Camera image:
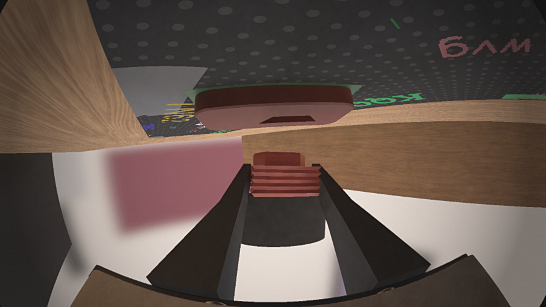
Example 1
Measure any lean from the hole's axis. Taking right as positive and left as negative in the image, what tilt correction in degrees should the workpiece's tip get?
-5°
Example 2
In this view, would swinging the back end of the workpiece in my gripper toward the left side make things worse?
Yes
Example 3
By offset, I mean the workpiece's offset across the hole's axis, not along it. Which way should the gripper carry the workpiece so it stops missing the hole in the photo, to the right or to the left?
It should carry it to the right.
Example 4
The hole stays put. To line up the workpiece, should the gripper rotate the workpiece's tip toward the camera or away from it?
Rotate the tip 2° toward the camera.
